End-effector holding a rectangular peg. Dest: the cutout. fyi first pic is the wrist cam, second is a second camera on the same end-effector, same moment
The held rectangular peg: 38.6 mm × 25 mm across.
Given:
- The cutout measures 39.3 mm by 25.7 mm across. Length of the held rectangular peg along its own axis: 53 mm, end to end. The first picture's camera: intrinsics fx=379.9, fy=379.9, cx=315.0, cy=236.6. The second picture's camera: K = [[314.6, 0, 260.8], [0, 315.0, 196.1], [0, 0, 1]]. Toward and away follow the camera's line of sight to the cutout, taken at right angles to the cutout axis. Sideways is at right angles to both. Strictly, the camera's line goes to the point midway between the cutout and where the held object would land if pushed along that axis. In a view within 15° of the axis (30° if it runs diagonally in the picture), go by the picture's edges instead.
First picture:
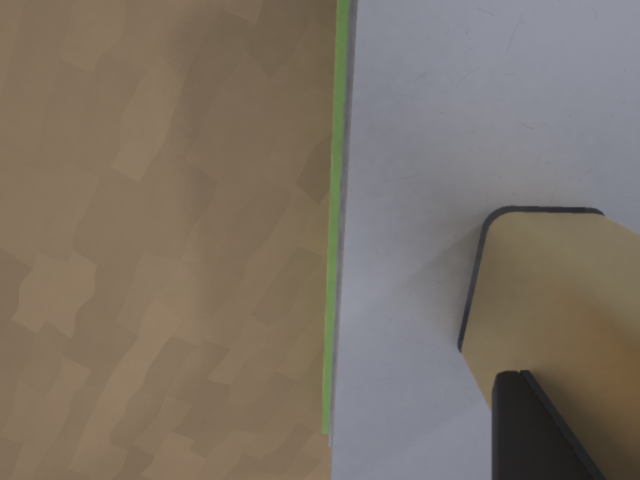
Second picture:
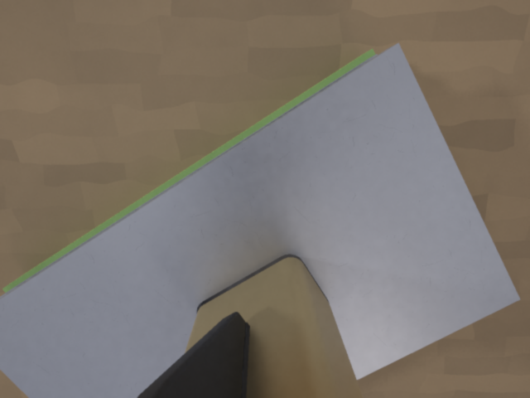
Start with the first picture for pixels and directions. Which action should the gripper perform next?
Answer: It's lined up and straight, so guide it straight in.

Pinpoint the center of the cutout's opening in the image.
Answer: (526, 289)

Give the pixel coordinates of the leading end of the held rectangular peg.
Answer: (530, 295)

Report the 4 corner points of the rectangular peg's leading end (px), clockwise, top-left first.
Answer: (491, 211), (617, 214), (562, 365), (458, 363)

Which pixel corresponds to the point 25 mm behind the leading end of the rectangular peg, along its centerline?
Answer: (611, 381)

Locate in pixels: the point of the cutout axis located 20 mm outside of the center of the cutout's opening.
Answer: (584, 350)

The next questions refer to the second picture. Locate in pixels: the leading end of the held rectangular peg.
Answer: (263, 312)

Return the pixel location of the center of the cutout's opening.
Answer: (262, 309)

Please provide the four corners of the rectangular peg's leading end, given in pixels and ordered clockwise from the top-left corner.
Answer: (191, 311), (295, 252), (335, 313), (234, 366)

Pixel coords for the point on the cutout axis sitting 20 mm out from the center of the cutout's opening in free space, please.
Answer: (263, 355)

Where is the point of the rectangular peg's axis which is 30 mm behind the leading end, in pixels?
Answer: (264, 393)

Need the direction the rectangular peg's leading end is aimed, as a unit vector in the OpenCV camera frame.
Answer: [0.00, -0.25, 0.97]

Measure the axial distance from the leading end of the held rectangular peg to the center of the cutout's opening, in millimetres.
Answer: 1.9 mm

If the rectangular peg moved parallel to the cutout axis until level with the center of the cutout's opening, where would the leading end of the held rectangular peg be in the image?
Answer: (263, 308)

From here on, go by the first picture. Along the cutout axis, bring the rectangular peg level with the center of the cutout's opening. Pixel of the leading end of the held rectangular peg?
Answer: (526, 291)
